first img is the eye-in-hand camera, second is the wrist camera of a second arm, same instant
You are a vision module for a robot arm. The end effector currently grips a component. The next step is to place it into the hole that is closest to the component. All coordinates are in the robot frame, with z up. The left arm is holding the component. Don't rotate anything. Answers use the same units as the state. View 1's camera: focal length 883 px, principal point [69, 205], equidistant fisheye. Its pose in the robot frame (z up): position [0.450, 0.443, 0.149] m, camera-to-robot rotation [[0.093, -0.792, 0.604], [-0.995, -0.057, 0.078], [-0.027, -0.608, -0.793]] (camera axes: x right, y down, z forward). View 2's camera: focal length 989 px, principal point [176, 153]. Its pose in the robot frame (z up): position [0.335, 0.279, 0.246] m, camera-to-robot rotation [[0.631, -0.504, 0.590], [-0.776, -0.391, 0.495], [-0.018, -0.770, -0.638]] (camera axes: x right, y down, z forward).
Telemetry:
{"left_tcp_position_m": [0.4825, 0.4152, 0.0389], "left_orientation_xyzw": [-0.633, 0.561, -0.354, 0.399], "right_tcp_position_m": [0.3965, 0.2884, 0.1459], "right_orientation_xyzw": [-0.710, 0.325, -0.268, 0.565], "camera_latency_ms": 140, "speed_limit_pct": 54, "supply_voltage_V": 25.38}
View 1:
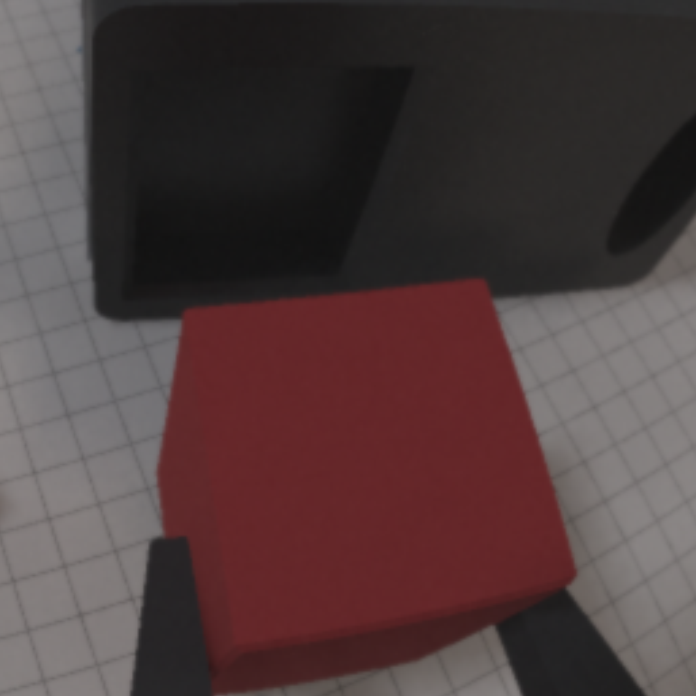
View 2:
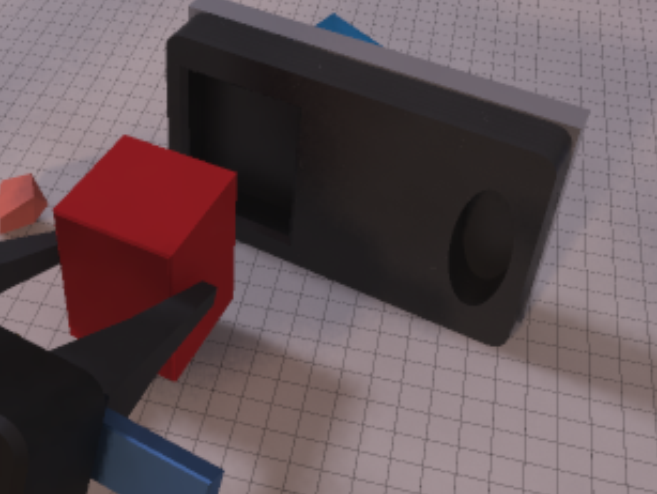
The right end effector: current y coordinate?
0.2884 m
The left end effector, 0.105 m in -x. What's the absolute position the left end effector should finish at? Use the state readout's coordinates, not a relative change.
[0.3775, 0.4152, 0.0389]
